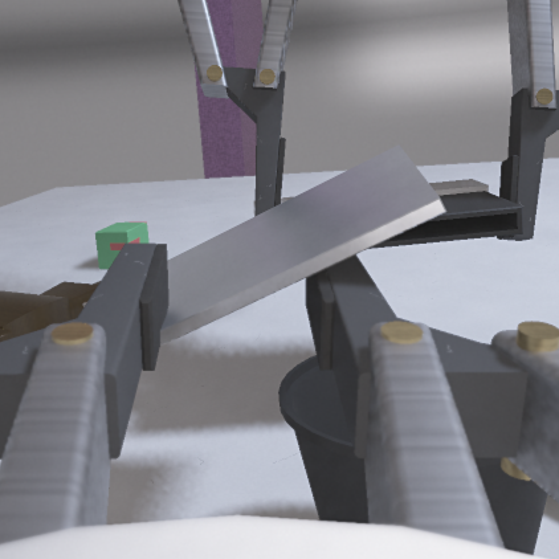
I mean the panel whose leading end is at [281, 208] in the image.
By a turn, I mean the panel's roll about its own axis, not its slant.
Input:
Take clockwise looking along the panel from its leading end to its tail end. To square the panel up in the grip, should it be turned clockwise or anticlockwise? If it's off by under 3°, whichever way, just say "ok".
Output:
anticlockwise
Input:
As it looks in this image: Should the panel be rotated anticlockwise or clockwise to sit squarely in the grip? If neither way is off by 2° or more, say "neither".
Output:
clockwise
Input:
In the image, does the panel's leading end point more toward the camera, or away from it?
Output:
away
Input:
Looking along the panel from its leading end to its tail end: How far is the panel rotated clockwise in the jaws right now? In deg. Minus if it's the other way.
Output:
+28
